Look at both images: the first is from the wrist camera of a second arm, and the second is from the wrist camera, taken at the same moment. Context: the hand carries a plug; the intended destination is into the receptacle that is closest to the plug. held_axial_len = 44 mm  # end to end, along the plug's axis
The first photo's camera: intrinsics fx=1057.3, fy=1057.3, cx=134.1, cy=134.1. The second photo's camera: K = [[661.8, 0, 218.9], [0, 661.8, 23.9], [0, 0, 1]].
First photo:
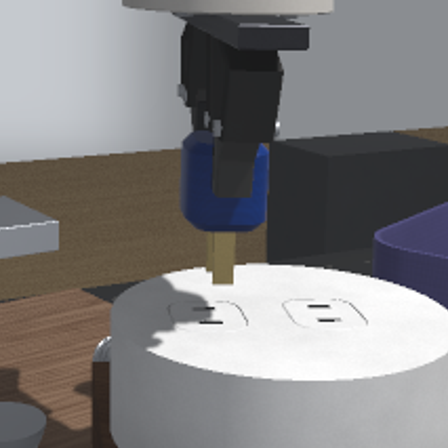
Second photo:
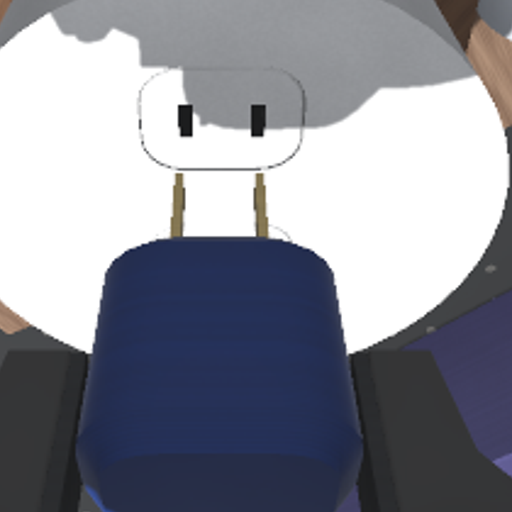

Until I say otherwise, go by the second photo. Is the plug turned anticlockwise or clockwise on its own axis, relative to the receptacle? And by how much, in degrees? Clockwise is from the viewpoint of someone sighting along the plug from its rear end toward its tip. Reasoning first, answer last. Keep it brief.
Across its tip, its midline runs from (175, 185) to (263, 185)
Matched to the receptacle, that would run from (175, 185) to (263, 185)
So it's rolled about 0°
Answer: 0 degrees

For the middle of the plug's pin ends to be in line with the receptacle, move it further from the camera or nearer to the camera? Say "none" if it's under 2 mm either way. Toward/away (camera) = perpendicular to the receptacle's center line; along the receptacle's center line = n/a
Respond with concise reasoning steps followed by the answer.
The second photo: tip at (219, 185), receptacle at (221, 121)
The first photo: tip at (219, 278), receptacle at (207, 315)
Let g be the gap along the axis, d the offset away from the second photo's camera, and s the offset to the right in the second photo
s ≈ -0.6 mm
In the second photo it looks 10.3 mm out along the axis: 0.64 g + 0.77 d = 10.3
In the first photo it looks 11.4 mm out along the axis: 0.94 g + 0.06 d + 0.32 s = 11.4
Solving: g = 12.1 mm, d = 3.3 mm
Answer: Nearer

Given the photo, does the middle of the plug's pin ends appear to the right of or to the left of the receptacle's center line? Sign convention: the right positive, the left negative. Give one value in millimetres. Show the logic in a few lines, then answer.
Tip at (219, 185), receptacle at (221, 121)
Gap along the axis ≈ 12.1 mm
Pushed straight in, it lands at (218, 136)
Its miss has a component of 3.5 px to the left
Scale that way ≈ 5.68 px/mm
Offset = 3.5 / 5.68 = 0.6 mm
Answer: -0.6

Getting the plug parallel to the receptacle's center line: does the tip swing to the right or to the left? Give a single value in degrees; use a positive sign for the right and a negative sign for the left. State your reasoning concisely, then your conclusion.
Tip at (219, 185)
30 mm back along its center line: (219, 366)
If it were straight, that would be at (222, 363)
The difference has a component of 2.7 px to the left
At about 8.12 px/mm, that's 2.7 / 8.12 = 0.3 mm
Its rear end leans asin(0.3 / 30) = 1° that way, so its tip points to the right
Answer: -1

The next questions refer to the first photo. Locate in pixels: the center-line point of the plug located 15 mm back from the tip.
(221, 231)

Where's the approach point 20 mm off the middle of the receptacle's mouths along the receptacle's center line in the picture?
(208, 253)

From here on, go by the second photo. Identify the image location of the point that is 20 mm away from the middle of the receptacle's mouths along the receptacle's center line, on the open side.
(223, 208)

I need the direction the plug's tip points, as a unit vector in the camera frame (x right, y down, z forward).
[0.00, -0.54, 0.84]

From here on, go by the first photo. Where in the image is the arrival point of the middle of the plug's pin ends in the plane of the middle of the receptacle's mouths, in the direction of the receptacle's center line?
(218, 316)

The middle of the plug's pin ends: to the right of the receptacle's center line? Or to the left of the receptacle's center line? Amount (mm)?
Right, 3.4 mm
